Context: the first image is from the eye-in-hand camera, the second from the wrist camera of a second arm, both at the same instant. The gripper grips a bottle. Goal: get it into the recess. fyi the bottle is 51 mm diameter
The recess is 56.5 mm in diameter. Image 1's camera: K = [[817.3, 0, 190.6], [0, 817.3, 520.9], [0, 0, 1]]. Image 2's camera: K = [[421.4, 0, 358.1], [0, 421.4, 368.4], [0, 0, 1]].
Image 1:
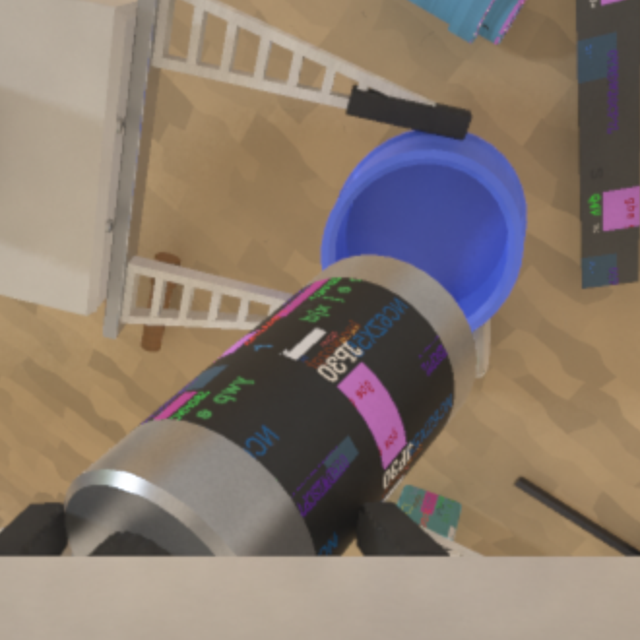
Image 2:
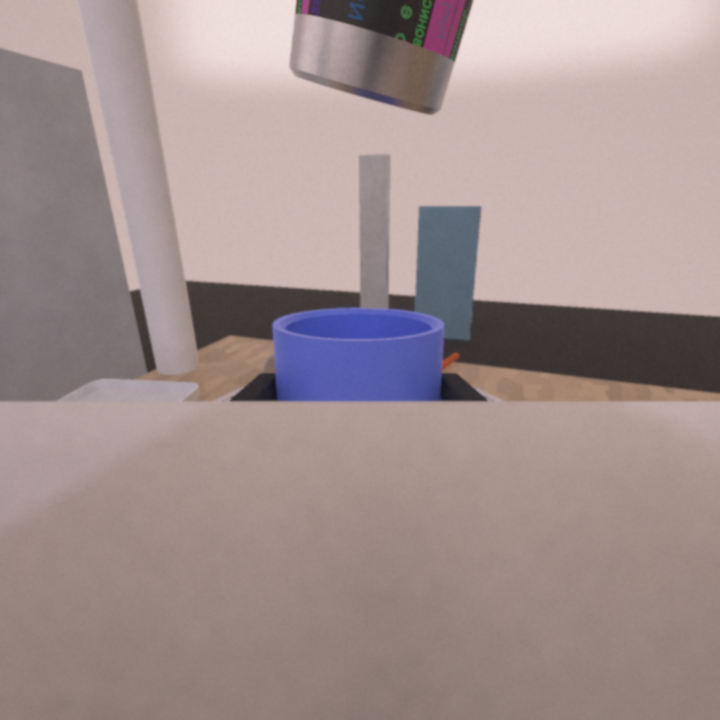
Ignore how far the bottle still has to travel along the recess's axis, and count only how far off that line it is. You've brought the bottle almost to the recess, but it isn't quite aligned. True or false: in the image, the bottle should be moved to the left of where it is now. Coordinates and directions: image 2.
True
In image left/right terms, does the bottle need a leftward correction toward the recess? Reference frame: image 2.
Yes
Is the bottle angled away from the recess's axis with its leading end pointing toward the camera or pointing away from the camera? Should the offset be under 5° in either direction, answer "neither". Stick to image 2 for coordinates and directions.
away
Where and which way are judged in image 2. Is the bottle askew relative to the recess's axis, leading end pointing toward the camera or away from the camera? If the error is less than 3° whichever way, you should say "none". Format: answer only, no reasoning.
away
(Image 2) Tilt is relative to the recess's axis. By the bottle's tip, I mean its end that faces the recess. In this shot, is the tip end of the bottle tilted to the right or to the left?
It's tilted to the left.
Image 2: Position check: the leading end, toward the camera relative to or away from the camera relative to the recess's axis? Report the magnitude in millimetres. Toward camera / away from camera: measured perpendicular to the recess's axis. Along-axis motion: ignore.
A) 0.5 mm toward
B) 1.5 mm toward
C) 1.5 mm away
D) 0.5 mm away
B
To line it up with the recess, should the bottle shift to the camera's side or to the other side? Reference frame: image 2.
the other side
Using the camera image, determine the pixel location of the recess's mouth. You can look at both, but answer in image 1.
[418, 255]
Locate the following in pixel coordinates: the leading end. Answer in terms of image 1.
[385, 345]
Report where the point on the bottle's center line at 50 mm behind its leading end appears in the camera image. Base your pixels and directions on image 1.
[284, 448]
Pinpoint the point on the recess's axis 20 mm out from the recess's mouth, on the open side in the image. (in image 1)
[412, 273]
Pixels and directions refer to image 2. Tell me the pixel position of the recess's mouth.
[358, 321]
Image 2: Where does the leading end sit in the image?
[365, 95]
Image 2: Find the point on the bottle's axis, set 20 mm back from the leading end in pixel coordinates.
[380, 19]
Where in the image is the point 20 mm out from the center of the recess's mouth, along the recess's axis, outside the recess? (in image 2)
[358, 268]
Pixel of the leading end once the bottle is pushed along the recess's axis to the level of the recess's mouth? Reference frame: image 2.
[364, 322]
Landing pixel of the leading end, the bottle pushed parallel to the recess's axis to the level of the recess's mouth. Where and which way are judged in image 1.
[411, 260]
